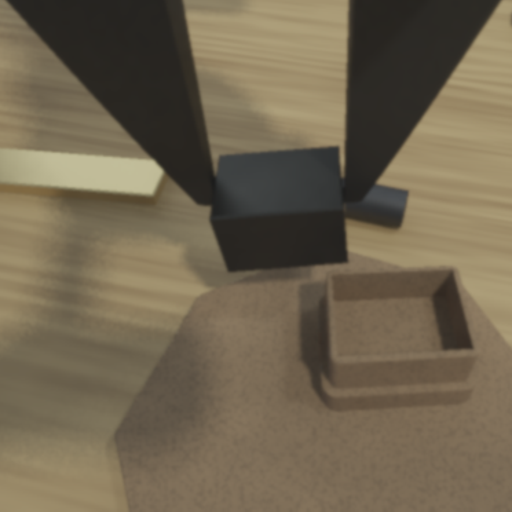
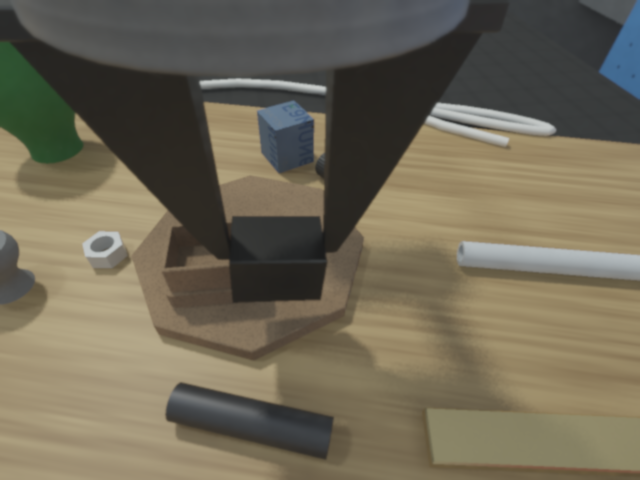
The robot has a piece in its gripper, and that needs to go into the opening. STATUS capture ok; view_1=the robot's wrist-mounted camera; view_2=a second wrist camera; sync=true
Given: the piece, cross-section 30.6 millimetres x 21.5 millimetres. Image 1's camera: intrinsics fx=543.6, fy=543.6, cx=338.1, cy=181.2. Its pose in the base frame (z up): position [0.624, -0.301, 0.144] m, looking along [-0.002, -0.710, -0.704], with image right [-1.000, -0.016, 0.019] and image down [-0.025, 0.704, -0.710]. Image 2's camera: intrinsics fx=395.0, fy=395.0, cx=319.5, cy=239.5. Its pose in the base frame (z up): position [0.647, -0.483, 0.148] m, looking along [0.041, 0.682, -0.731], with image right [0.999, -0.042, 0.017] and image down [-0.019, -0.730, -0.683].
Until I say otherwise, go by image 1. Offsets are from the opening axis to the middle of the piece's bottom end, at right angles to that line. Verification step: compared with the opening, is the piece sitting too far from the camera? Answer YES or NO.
YES
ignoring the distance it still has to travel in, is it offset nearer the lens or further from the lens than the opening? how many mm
further from the lens, 19.7 mm
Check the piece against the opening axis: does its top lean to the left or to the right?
Left
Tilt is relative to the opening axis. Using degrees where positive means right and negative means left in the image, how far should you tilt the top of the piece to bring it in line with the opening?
5°
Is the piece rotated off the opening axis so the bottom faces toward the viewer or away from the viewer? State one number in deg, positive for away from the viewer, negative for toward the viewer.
1
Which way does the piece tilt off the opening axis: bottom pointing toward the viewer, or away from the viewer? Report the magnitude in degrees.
1° away
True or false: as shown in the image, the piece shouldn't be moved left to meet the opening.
True
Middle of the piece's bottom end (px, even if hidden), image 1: [289, 235]
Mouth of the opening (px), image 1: [399, 309]
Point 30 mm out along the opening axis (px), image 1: [413, 229]
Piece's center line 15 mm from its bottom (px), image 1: [281, 197]
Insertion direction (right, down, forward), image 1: [-0.02, 0.71, 0.70]
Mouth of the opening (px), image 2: [208, 243]
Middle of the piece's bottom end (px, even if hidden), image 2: [276, 278]
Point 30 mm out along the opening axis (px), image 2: [192, 185]
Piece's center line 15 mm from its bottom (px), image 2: [277, 250]
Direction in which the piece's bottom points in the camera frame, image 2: [-0.10, 0.69, 0.71]
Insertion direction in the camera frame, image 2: [-0.02, 0.68, 0.73]
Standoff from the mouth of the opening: 0.0025 m
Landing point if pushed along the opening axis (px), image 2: [276, 282]
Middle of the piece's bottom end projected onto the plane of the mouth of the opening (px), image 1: [289, 241]
